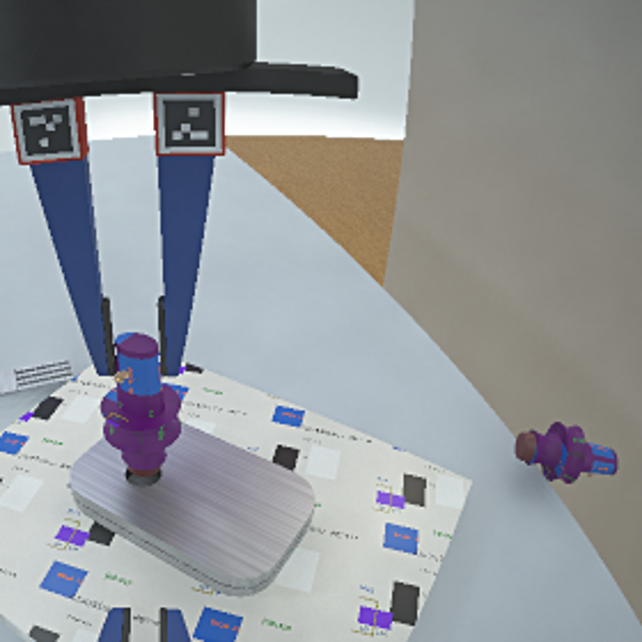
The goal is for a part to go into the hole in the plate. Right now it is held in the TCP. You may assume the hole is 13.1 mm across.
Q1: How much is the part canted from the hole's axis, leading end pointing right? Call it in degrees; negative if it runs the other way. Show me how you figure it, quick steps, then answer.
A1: Leading end at [144, 466]
50 mm back along its center line: [136, 347]
If it were straight, that would be at [136, 347]
The difference has a component of 0.4 px right
At about 3.33 px/mm, that's 0.4 / 3.33 = 0.1 mm
Its top leans asin(0.1 / 50) = 0° that way
Final answer: 0
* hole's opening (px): [143, 473]
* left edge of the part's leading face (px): [129, 467]
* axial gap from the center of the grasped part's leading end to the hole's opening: 1.9 mm
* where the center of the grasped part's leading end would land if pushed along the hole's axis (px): [145, 469]
